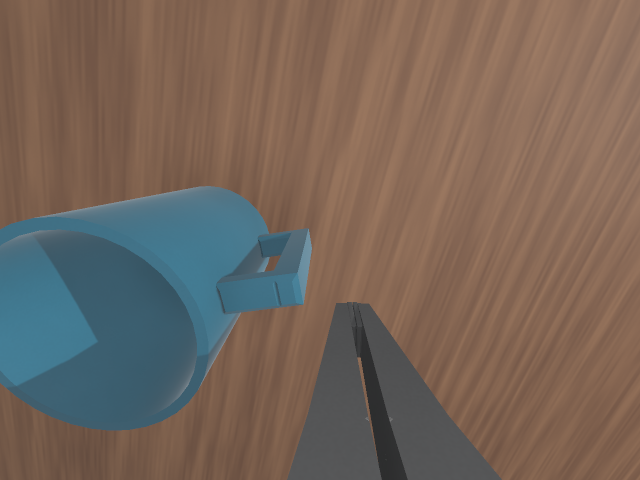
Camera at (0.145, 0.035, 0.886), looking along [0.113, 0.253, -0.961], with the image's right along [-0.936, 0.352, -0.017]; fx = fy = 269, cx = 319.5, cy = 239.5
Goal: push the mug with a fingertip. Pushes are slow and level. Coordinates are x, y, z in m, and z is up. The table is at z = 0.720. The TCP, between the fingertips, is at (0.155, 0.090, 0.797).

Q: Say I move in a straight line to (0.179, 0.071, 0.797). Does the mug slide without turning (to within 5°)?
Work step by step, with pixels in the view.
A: The push goes from (351, 315) to (271, 292).
In the view, it goes mostly left.
The center of mass is at (192, 266). Projected to the push's height, it's at (148, 301).
The push's line passes above the center of mass.
Pushing left, above the center of mass, turns it counterclockwise.
Answer: No.

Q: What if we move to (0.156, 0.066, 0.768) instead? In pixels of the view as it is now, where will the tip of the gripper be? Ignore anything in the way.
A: (325, 236)

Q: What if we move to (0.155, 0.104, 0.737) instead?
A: (349, 279)

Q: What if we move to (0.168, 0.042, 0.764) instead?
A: (282, 195)

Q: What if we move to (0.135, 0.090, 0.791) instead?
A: (397, 291)
